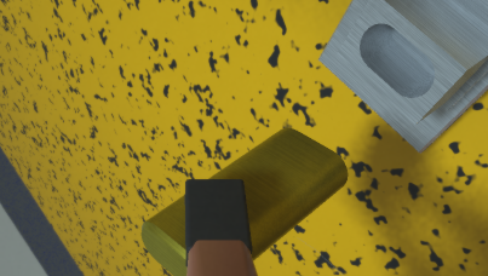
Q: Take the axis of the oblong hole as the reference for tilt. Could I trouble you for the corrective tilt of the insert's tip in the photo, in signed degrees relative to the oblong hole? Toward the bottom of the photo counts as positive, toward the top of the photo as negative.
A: +2°
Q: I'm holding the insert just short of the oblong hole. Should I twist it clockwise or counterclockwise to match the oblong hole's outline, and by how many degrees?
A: Clockwise, 16 degrees.
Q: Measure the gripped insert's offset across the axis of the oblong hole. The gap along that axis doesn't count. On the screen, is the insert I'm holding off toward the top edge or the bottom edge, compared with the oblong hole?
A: bottom
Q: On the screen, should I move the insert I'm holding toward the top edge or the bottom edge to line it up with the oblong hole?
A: top
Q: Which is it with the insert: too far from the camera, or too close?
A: Too far from the camera, 10 mm.
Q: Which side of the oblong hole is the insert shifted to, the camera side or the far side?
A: The far side, 10 mm.
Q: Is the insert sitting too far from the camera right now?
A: Yes
